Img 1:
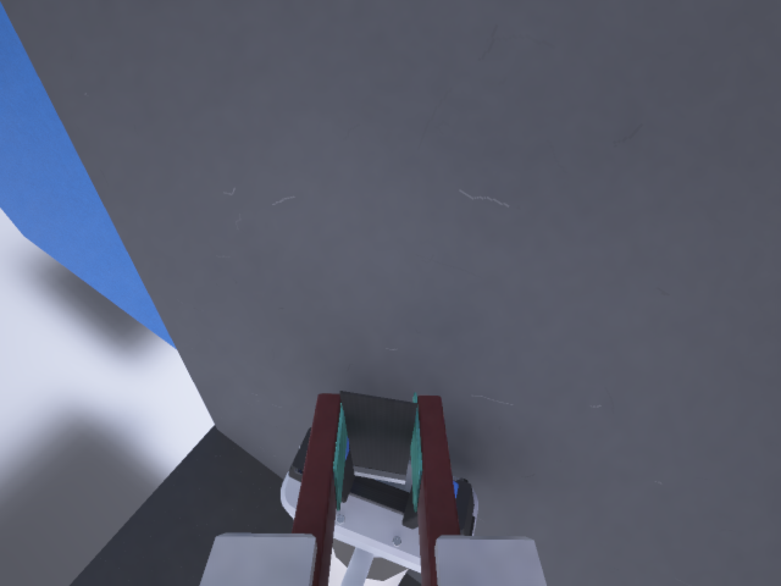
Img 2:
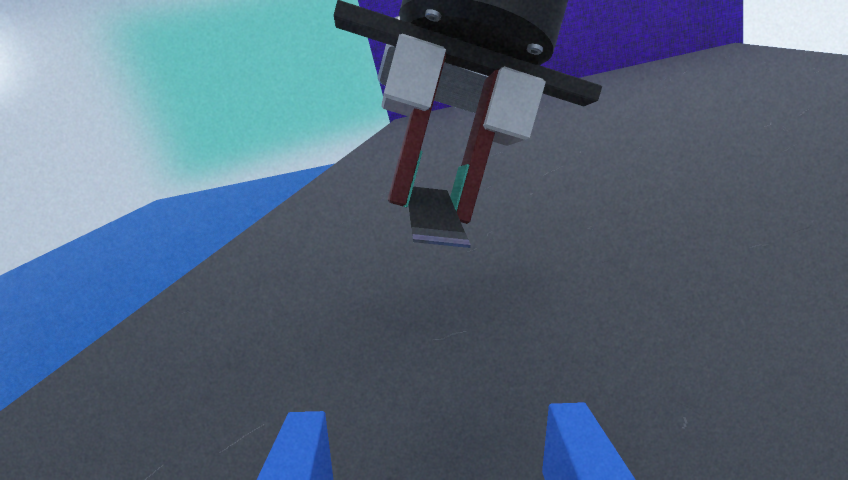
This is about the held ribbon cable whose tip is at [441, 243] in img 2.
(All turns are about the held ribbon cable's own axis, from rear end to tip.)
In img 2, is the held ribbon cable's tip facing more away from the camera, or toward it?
Toward
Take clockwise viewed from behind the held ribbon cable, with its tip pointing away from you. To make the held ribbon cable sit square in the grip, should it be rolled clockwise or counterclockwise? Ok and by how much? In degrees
9 degrees counterclockwise
